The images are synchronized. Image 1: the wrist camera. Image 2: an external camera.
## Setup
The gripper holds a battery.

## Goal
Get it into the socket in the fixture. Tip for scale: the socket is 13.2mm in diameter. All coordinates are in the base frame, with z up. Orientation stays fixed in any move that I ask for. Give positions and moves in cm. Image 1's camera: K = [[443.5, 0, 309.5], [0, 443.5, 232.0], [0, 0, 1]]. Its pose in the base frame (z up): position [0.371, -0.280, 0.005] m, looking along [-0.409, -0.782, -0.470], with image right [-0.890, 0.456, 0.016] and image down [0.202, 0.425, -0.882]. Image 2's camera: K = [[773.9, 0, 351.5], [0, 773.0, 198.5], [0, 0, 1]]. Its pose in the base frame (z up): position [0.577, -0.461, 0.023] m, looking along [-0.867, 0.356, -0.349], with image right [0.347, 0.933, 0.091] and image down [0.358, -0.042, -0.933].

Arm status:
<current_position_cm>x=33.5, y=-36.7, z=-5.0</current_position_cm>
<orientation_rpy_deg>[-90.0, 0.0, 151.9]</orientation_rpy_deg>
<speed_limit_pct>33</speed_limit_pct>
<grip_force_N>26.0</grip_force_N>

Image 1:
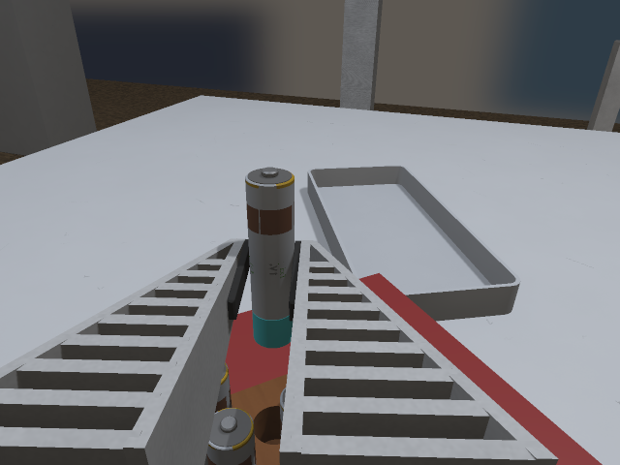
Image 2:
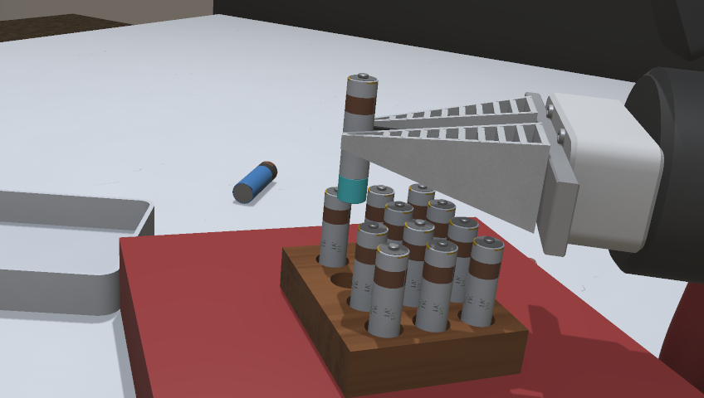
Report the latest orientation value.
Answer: [-90.0, 0.0, 151.9]

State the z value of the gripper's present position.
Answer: -5.0

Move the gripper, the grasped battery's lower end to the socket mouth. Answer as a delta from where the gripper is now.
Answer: x=0.1, y=0.1, z=-3.2
